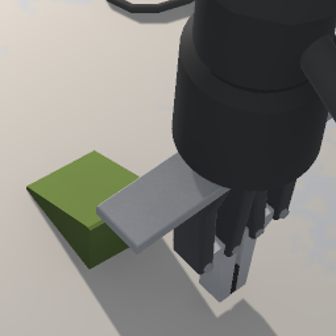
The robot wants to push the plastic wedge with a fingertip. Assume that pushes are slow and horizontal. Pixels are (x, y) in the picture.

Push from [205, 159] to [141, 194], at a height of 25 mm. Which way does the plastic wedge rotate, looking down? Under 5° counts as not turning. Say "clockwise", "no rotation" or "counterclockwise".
clockwise
